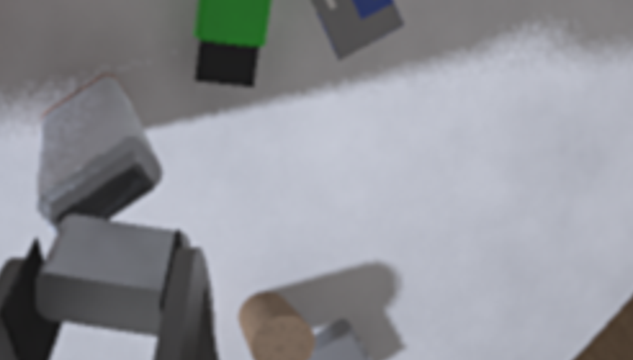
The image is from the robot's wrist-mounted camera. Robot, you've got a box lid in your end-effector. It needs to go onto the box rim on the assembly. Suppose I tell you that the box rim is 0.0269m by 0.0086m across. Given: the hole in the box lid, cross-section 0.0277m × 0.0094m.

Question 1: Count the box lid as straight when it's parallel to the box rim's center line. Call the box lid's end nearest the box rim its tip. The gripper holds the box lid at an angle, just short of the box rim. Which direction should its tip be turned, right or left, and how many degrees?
Left, 17 degrees
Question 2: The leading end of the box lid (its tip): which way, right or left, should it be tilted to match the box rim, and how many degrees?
Left, 17°
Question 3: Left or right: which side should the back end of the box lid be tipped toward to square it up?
Right
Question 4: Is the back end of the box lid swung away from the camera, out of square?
Yes
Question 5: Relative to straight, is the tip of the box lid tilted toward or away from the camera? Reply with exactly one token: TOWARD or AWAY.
TOWARD
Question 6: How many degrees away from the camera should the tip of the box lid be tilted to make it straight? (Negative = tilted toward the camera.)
9°
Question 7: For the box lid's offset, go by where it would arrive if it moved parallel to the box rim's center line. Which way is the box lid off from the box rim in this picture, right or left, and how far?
Right, 3.0 mm
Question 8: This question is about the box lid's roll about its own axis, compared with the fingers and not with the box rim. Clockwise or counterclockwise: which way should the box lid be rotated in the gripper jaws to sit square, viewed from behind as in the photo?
Counterclockwise
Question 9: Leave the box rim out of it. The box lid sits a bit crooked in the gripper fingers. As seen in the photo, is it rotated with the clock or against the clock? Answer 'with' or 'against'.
with
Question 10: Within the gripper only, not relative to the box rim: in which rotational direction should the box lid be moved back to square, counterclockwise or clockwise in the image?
Counterclockwise
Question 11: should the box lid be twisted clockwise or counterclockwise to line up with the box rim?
counterclockwise
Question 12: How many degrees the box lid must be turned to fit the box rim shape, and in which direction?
38° counterclockwise
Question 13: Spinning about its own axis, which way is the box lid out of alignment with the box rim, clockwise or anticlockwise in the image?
It's out clockwise.
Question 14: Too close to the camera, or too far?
Too far.
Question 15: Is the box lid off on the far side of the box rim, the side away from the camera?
Yes
